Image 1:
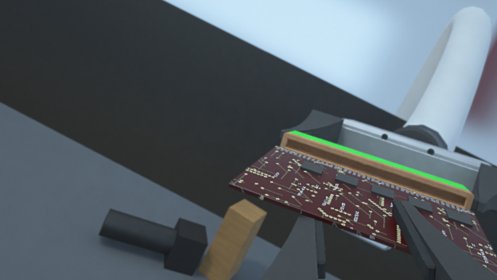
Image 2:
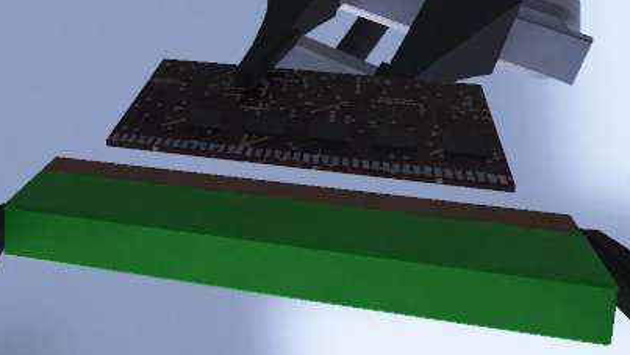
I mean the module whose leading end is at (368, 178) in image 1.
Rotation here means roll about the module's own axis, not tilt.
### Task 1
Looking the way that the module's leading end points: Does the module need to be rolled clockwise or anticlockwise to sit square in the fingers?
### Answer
anticlockwise
